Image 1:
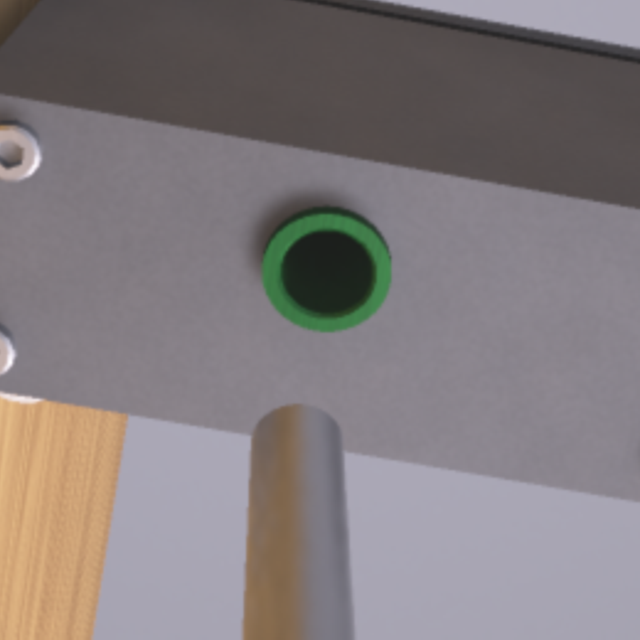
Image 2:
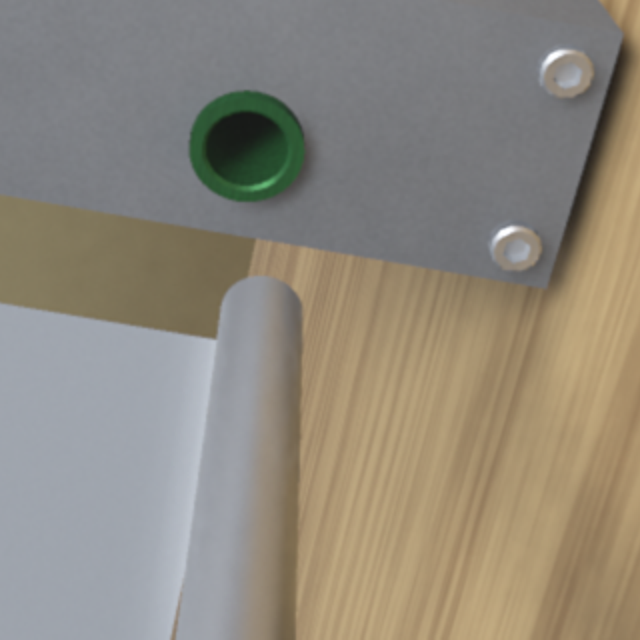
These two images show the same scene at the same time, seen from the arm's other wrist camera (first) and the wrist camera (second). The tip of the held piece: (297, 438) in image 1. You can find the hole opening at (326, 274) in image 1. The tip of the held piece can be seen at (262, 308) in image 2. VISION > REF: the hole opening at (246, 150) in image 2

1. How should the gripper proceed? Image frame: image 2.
Swing the held piece's tail end 3 degrees right, pivoting on its tip. Shift the held piece 2 mm left. Then push it straight in.
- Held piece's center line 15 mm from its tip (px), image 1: (298, 564)
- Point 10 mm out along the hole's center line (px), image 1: (324, 321)
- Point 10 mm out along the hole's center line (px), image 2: (245, 195)
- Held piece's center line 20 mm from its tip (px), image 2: (250, 458)
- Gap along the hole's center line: 30 mm
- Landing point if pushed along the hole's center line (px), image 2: (262, 152)
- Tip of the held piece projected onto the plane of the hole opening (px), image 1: (308, 272)
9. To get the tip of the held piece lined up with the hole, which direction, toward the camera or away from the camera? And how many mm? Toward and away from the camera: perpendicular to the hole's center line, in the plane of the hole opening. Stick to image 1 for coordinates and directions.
0 mm
